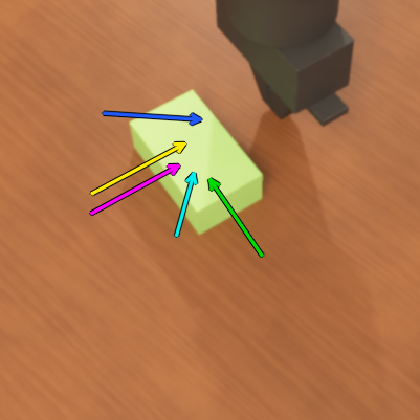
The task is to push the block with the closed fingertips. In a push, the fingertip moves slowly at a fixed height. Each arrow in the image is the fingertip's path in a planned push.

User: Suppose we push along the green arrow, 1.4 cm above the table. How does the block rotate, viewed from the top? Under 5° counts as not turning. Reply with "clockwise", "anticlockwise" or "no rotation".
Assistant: no rotation

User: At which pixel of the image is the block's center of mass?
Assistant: (195, 160)

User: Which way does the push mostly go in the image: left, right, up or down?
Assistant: up

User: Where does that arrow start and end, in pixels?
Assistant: From (261, 255) to (210, 180)
